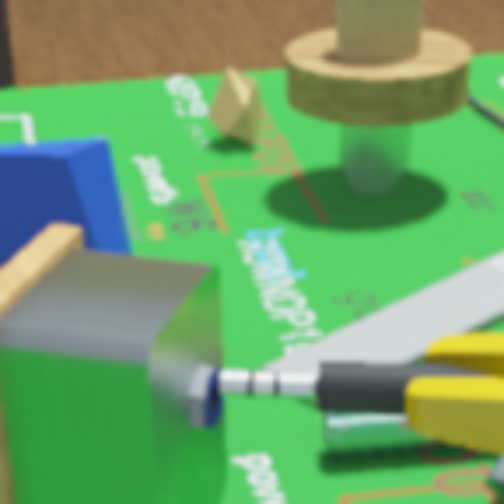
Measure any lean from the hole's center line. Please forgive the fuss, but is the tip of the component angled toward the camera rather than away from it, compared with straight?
Yes
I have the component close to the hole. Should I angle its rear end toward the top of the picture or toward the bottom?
Bottom
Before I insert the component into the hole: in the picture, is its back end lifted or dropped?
Lifted
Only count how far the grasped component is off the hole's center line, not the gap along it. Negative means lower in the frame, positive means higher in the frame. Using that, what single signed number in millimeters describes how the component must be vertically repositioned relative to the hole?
-2.2 mm
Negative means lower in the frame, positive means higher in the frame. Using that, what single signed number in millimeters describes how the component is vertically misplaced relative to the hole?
+2.2 mm
